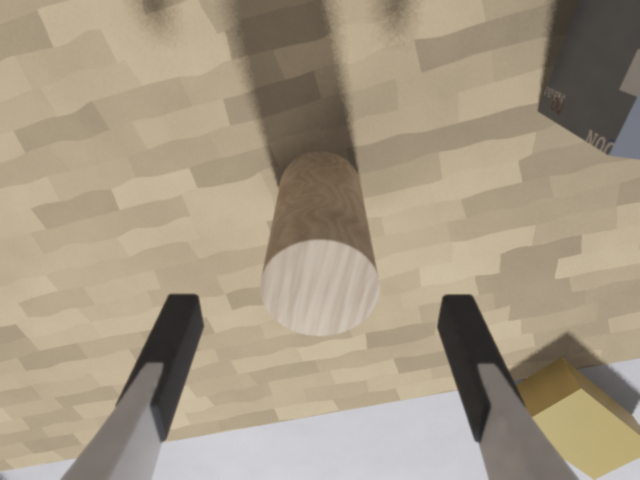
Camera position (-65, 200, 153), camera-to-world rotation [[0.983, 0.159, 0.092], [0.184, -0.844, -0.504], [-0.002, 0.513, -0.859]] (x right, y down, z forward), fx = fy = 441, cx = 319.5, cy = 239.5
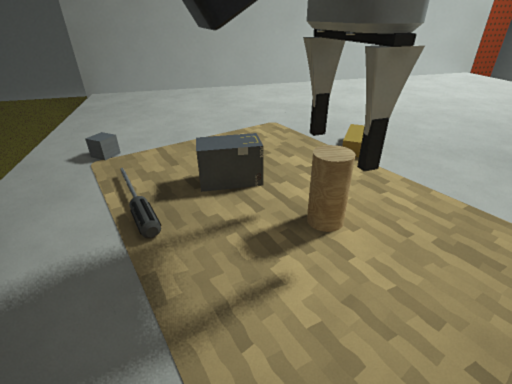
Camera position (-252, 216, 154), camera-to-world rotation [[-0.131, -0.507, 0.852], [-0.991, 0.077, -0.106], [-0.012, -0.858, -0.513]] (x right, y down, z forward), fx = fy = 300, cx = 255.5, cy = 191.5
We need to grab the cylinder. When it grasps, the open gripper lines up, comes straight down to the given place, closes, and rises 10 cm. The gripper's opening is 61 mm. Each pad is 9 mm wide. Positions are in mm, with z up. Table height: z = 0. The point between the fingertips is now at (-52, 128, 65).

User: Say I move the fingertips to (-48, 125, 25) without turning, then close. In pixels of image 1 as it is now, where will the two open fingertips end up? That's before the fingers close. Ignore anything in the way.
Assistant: (242, 241) and (420, 241)

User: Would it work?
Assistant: Yes.

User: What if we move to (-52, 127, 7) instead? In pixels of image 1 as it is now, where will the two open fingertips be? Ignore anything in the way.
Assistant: (238, 211) and (402, 212)

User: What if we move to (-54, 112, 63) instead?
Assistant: (192, 344) and (410, 345)

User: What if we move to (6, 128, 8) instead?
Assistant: (390, 235) and (550, 235)

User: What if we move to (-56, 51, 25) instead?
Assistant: (206, 386) and (350, 386)
